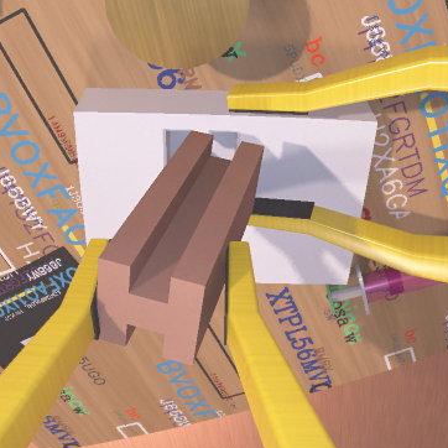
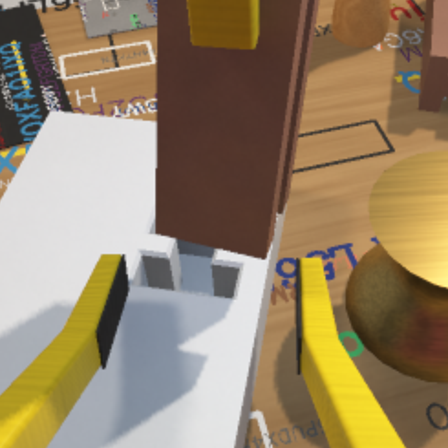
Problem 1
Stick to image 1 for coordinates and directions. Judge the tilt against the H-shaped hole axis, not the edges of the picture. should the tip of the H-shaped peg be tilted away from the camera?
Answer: no
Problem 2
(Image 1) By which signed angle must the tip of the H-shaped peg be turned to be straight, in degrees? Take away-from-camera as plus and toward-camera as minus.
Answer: -4°
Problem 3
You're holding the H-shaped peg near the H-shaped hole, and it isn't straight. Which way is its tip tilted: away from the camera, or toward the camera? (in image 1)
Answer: away
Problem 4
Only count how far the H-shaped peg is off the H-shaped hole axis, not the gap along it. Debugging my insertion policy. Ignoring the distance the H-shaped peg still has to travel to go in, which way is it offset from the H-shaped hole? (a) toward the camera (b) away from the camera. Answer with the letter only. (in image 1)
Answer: a
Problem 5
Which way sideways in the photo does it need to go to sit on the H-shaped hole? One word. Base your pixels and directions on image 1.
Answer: left
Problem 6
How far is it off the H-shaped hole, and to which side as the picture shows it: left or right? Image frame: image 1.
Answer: 7.3 mm to the right
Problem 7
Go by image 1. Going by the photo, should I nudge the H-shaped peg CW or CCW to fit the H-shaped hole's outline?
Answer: Nudge it 5° CCW.
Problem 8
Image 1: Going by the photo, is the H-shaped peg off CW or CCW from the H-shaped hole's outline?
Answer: It's off 5° CW.
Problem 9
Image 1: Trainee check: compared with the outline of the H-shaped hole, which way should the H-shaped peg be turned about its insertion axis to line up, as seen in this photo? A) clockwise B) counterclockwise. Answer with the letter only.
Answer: B
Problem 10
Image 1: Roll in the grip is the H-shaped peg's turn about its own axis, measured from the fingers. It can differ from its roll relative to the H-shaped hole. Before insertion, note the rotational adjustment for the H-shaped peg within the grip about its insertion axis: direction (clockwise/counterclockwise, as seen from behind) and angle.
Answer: Counterclockwise, 7°
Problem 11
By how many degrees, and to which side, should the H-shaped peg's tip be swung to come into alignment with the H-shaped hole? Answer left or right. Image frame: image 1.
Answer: 13 degrees, left
